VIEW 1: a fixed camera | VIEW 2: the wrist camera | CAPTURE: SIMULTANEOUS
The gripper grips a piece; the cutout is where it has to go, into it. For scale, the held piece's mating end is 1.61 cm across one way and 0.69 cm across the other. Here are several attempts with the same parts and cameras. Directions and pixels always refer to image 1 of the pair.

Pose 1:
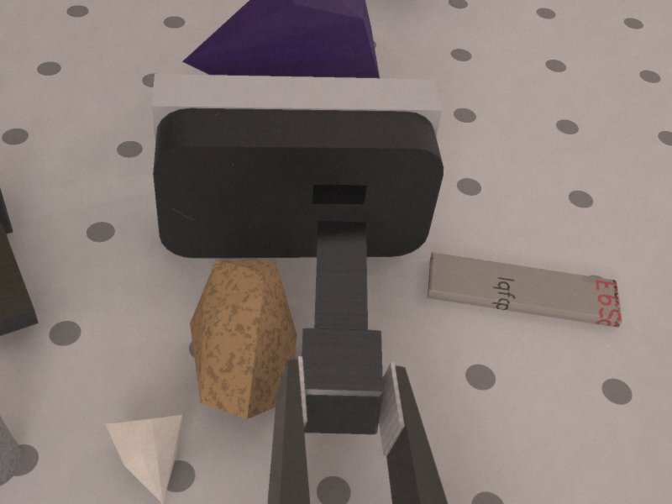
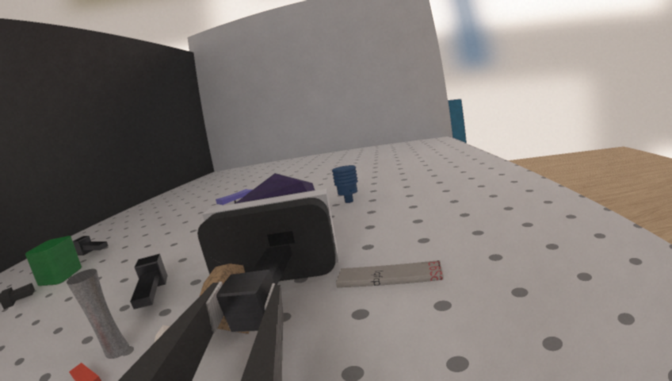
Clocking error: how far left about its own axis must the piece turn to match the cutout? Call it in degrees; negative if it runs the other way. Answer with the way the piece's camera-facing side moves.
-3

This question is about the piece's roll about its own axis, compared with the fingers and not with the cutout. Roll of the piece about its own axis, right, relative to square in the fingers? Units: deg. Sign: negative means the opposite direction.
-12

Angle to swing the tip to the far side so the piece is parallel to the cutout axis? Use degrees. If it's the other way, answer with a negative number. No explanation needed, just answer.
-1

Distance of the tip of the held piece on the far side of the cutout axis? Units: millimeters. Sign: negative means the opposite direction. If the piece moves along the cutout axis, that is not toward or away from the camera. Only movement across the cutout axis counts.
3.9

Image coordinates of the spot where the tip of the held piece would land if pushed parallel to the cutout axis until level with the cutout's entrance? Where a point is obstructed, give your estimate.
(338, 202)

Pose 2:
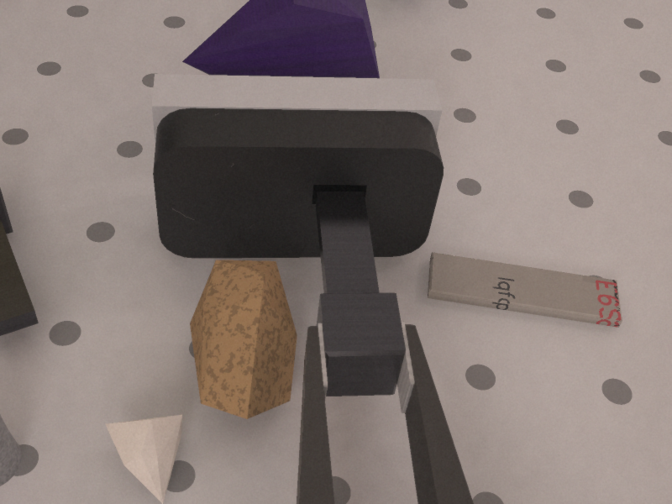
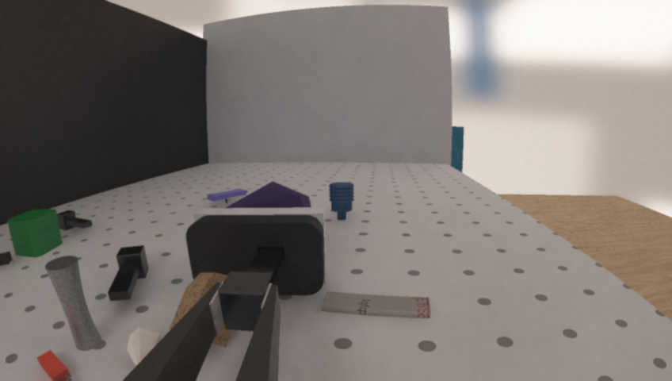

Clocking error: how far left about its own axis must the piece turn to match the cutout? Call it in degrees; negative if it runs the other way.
0

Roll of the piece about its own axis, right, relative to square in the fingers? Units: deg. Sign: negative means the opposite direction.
0

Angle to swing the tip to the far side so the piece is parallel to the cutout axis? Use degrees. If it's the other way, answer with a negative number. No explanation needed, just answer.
0

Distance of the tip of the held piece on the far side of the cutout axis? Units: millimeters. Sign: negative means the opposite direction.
0.2

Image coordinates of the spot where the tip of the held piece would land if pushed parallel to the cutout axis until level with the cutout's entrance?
(339, 194)

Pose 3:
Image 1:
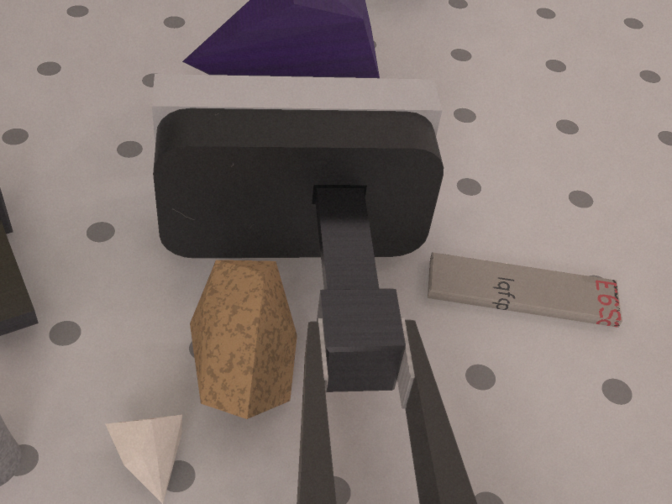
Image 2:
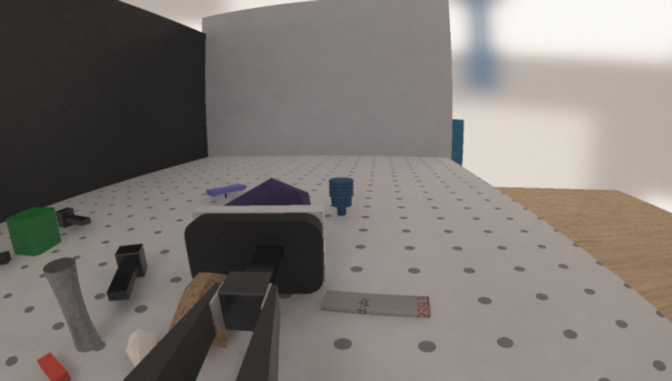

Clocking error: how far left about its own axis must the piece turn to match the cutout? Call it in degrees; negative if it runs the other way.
0

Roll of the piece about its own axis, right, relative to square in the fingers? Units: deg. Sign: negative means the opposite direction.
0

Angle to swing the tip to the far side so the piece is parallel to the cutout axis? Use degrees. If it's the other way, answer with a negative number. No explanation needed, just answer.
0

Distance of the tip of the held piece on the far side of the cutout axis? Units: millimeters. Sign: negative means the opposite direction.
0.0

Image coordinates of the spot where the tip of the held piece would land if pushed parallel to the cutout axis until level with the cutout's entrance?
(339, 194)

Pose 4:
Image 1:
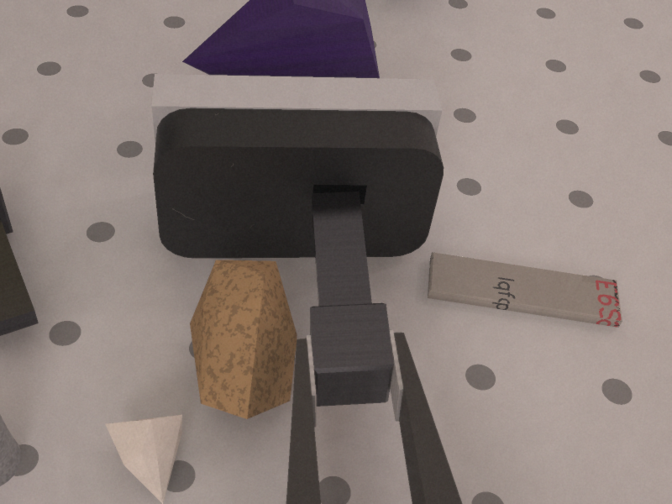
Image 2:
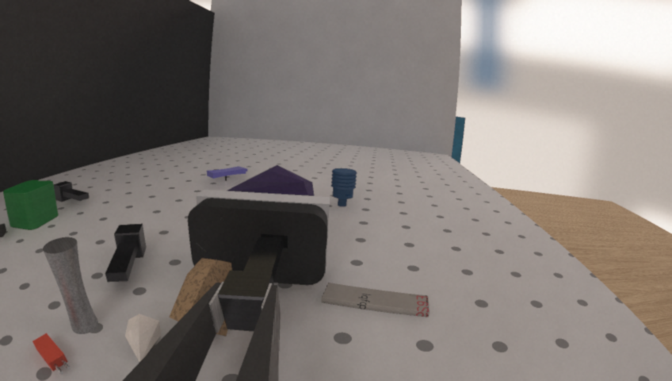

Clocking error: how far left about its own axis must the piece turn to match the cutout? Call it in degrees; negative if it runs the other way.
-4

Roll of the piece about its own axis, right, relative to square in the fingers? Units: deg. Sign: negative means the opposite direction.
0

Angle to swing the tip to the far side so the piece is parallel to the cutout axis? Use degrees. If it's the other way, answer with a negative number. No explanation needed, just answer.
4

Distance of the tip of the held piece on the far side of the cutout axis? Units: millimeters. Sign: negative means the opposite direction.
-0.7

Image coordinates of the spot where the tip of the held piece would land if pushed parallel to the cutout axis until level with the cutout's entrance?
(334, 193)
